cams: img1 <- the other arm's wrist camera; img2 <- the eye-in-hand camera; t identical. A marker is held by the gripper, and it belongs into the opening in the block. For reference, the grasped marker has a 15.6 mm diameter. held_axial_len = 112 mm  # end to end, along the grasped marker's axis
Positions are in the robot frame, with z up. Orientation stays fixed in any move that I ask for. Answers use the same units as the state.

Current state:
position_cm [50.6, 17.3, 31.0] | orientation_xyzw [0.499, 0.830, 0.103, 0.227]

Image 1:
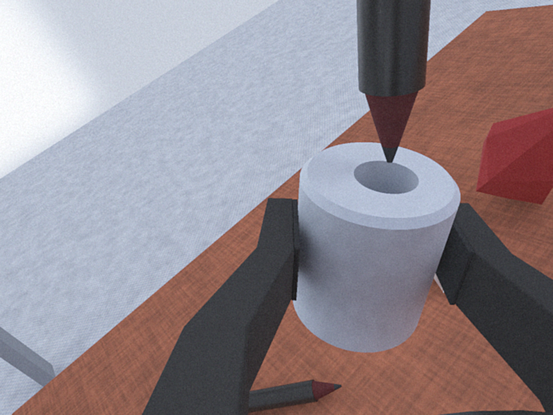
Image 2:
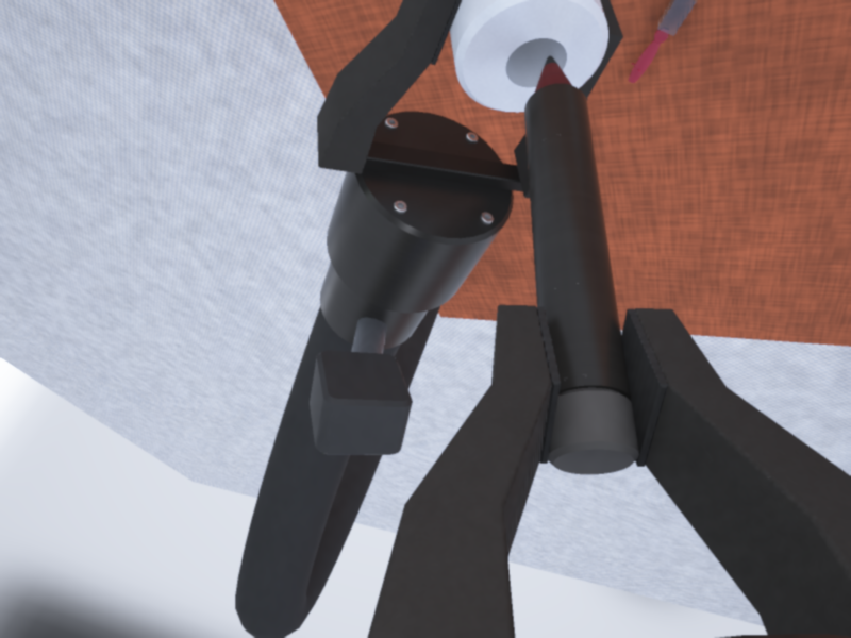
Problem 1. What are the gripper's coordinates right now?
[50.6, 17.3, 31.0]
